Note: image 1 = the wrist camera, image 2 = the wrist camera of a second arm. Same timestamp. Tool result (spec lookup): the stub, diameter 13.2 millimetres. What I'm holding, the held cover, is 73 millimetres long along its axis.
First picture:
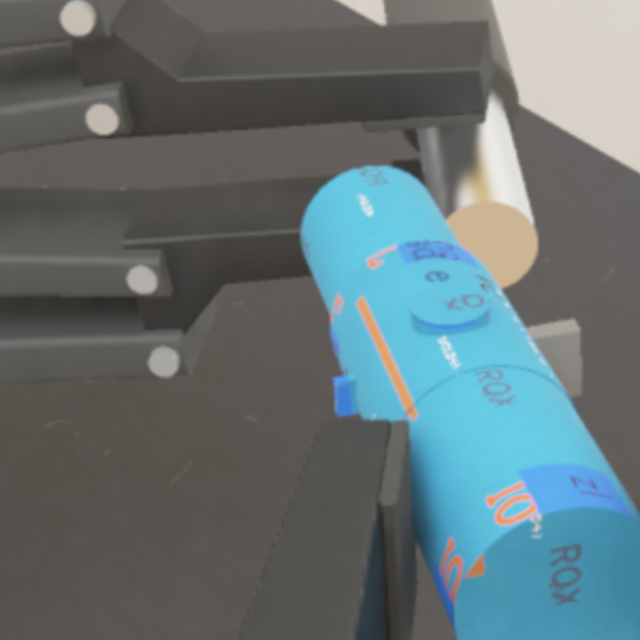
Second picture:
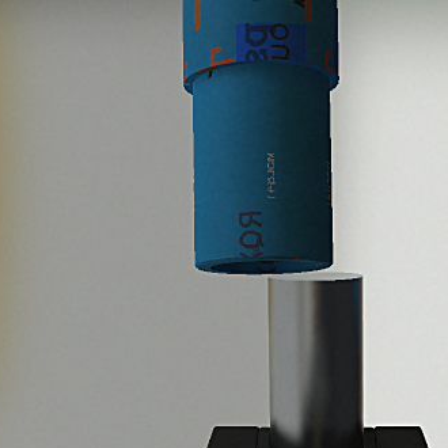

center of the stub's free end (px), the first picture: (486,246)
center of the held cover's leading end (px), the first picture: (368,228)
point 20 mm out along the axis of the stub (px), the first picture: (503,330)
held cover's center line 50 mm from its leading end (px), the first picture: (484,450)
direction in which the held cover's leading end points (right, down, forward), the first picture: [-0.23, -0.45, 0.86]
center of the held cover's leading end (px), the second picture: (263,267)
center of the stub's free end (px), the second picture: (315,276)
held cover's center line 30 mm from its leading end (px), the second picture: (260,32)
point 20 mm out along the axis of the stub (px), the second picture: (314,129)
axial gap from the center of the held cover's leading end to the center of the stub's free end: 2.5 mm
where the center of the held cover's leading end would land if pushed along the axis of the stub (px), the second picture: (264,287)
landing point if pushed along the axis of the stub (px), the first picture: (368,219)
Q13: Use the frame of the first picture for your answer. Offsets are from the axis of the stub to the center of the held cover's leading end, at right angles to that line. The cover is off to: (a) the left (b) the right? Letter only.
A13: a
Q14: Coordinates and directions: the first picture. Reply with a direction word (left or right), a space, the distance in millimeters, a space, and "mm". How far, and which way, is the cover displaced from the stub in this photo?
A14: left 14.3 mm
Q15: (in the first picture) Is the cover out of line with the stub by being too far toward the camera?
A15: Yes
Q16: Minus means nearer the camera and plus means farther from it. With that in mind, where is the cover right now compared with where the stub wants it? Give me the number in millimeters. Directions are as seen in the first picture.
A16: -6.3 mm
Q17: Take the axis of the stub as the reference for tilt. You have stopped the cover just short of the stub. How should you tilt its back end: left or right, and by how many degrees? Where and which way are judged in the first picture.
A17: Left, 11°
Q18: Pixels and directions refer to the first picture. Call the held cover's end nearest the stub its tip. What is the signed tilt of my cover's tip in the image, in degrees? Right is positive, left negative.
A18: -11°
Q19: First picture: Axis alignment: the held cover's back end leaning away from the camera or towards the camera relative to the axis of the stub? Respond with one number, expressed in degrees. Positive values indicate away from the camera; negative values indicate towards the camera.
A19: -1
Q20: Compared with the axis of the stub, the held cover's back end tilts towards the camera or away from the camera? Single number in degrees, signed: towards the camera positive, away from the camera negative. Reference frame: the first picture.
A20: 1
